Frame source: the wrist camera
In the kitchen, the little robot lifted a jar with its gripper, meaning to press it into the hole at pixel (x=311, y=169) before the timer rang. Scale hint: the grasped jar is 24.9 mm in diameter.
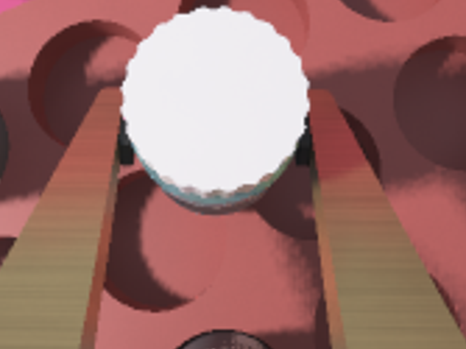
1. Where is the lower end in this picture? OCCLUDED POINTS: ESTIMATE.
(214, 150)
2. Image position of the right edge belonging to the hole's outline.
(381, 168)
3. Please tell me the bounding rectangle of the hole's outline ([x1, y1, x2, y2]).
[241, 100, 381, 240]
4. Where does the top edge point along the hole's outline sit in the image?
(309, 100)
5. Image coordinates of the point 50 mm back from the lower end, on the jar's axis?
(215, 101)
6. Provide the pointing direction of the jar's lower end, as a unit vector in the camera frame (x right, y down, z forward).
[-0.01, 0.25, 0.97]
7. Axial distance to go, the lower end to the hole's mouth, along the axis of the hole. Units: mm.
Hard to tell from nearly end-on: about 0 to 11 mm. A look from the side would settle it.
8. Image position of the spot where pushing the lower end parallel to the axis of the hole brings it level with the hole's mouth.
(216, 153)
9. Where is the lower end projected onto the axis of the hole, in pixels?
(314, 166)
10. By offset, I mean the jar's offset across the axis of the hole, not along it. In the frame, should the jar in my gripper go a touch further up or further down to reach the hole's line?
down
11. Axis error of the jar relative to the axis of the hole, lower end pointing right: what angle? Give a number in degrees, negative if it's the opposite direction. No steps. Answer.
-2
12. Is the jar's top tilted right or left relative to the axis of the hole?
Right
